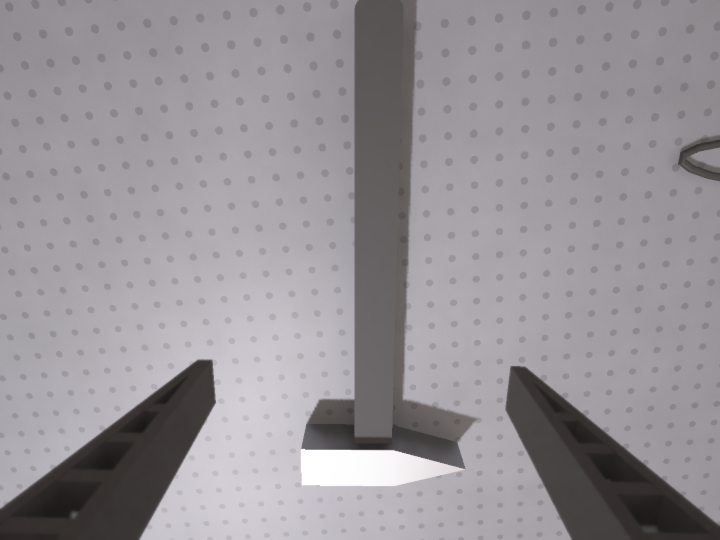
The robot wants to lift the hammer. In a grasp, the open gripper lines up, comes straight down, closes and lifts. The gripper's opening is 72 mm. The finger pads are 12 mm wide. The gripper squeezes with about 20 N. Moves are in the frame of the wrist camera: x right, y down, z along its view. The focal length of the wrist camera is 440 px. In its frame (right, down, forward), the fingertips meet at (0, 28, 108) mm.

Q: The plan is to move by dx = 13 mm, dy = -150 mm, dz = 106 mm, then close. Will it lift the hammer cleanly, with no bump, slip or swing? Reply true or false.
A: false

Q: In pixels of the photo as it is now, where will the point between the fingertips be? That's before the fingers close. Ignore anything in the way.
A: (388, 18)

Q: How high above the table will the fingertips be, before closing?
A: 11 mm

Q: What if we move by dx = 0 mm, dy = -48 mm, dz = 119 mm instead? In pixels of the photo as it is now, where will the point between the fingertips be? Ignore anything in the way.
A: (360, 231)

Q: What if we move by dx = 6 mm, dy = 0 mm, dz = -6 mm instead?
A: (387, 391)

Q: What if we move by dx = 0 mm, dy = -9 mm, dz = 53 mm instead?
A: (360, 323)

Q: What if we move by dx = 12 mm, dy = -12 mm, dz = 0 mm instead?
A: (411, 334)
